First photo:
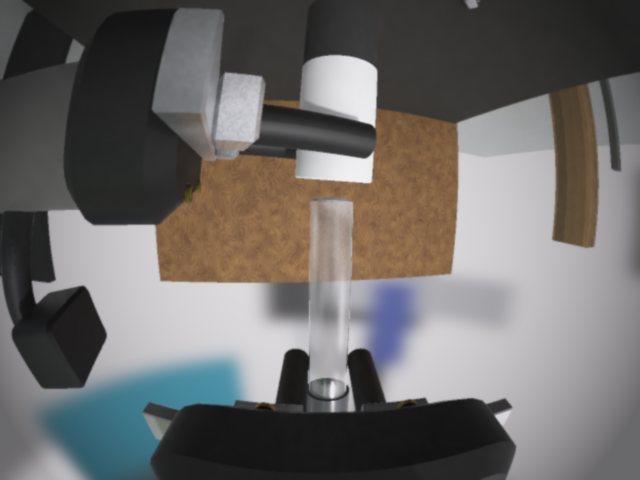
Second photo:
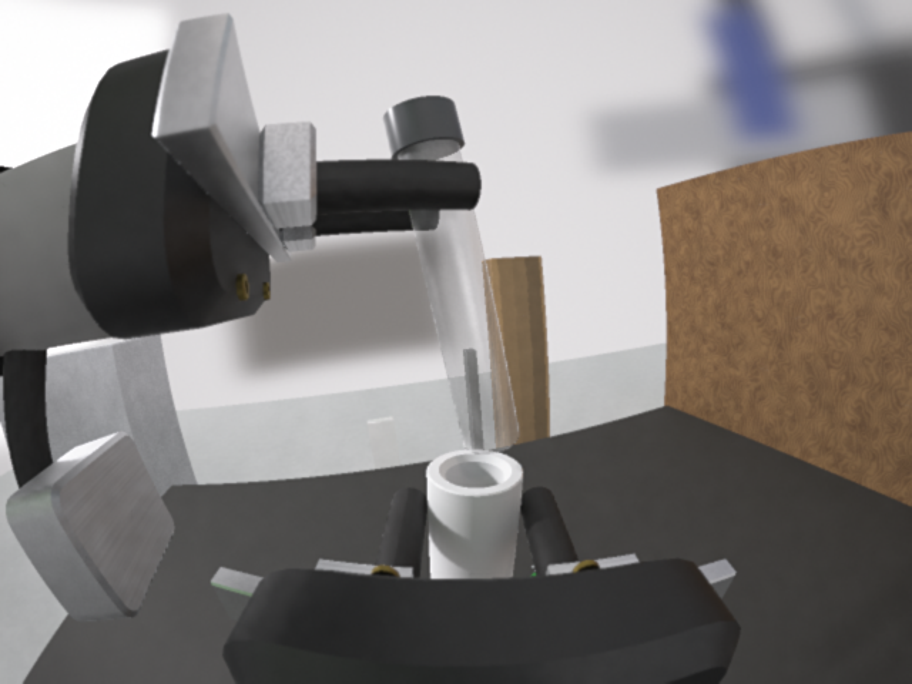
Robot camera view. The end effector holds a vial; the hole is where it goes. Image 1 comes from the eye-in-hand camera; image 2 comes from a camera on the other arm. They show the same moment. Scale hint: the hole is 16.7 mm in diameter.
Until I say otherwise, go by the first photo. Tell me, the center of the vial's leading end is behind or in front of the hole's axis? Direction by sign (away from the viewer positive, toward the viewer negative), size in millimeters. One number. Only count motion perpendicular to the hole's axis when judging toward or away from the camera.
5.0
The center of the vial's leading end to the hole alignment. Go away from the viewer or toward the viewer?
Toward
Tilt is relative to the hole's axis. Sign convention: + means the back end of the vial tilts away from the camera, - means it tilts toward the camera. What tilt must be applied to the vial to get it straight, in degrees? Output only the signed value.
+13
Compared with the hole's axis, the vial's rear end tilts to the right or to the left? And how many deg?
Right, 3°
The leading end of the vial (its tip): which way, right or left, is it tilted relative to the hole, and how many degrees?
Left, 3°
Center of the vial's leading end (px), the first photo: (331, 200)
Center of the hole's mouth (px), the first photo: (333, 179)
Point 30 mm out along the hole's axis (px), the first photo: (327, 260)
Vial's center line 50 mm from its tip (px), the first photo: (329, 329)
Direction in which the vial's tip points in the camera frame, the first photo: [0.01, -1.00, -0.02]
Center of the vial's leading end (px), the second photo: (492, 441)
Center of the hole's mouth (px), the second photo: (475, 469)
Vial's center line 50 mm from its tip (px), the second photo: (452, 259)
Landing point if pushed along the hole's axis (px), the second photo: (491, 466)
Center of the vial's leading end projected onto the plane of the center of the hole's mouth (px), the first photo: (332, 179)
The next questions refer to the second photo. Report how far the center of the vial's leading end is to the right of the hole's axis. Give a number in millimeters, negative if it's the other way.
4.4
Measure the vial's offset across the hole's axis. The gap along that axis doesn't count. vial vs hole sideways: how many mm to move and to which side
4.4 mm, left
